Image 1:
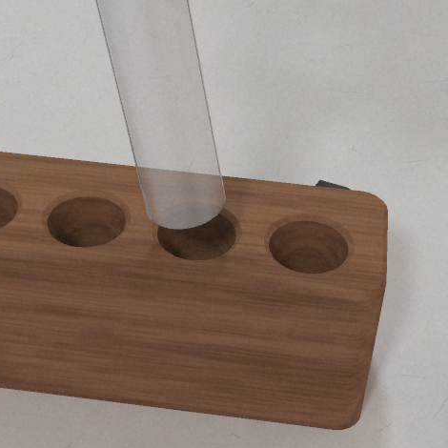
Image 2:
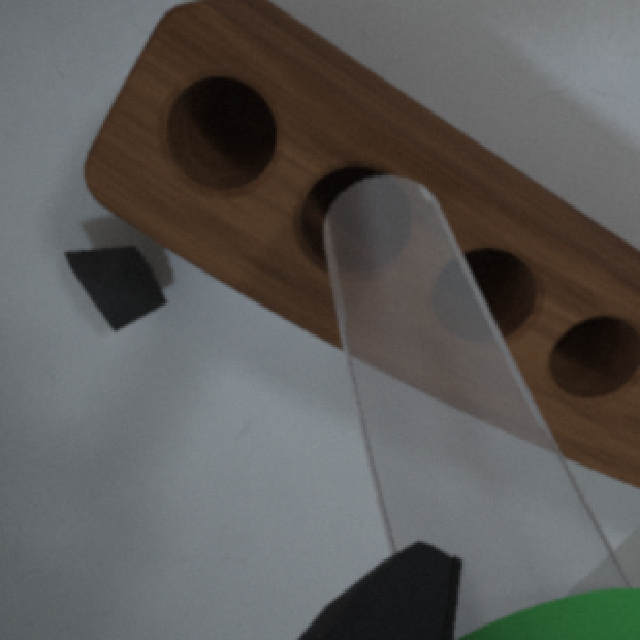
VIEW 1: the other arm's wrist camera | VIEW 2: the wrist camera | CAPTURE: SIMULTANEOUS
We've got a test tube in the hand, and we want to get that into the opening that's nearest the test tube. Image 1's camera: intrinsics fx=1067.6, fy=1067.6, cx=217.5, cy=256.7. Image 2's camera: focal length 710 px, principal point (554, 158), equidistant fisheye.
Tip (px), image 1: (186, 207)
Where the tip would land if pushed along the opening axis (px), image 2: (382, 203)
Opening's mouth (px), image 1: (196, 229)
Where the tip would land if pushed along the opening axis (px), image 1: (186, 243)
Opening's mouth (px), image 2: (356, 223)
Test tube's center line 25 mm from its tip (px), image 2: (413, 321)
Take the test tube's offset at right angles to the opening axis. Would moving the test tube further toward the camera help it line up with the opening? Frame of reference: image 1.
No
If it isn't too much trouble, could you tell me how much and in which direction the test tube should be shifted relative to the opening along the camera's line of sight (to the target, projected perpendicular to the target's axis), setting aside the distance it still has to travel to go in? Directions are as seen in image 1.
5 mm away from the camera
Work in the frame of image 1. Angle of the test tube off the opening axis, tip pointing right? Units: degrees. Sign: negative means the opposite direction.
11
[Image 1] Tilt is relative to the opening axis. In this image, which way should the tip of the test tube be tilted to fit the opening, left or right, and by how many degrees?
Left, 11 degrees
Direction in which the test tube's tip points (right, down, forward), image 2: [-0.36, -0.41, 0.84]
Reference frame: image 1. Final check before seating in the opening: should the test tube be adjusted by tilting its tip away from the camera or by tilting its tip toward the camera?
It should be adjusted by tilting its tip 5° away from the camera.
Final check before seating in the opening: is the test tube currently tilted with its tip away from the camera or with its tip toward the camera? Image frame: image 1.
It is tilted with its tip 5° toward the camera.
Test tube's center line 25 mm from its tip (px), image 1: (168, 119)
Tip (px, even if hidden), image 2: (383, 227)
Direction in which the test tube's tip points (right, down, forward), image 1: [0.16, 0.78, 0.60]
